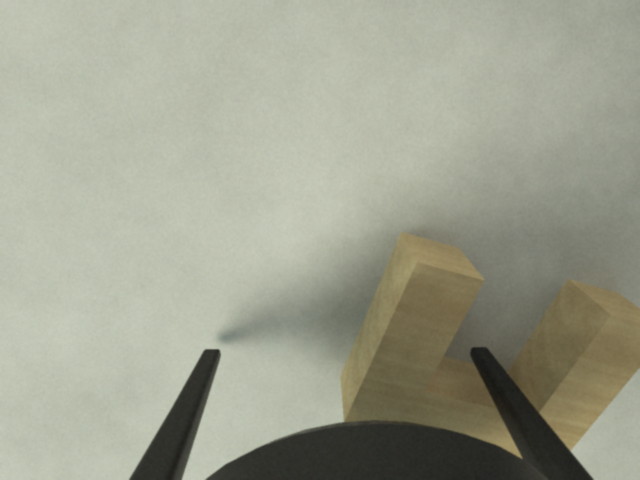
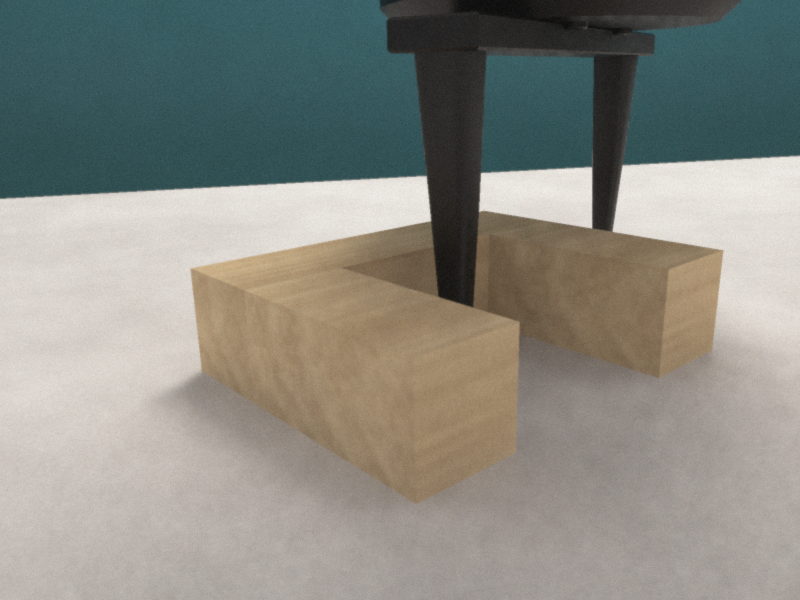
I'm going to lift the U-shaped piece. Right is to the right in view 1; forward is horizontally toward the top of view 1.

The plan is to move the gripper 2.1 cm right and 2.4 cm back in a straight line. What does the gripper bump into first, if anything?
The U-shaped piece
